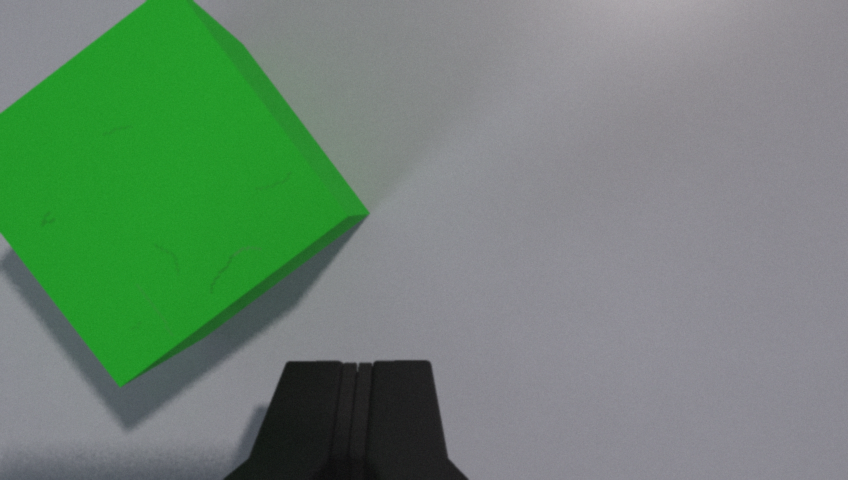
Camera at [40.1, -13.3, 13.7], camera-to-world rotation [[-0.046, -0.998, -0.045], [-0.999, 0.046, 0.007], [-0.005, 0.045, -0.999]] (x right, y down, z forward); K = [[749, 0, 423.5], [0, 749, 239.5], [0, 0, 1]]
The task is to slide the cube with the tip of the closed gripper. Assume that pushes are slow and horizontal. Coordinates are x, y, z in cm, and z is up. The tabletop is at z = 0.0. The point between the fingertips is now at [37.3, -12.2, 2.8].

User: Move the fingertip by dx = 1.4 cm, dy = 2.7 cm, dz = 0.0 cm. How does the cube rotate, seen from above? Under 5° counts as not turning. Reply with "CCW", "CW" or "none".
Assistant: CW

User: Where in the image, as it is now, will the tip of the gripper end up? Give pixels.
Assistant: [169, 312]

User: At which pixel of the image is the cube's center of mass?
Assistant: [191, 190]

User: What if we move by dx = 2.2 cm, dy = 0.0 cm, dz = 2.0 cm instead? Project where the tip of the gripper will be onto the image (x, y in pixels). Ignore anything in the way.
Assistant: [336, 260]

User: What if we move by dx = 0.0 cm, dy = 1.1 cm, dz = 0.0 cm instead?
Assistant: [287, 401]

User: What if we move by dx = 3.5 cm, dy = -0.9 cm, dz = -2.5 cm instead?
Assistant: [411, 168]
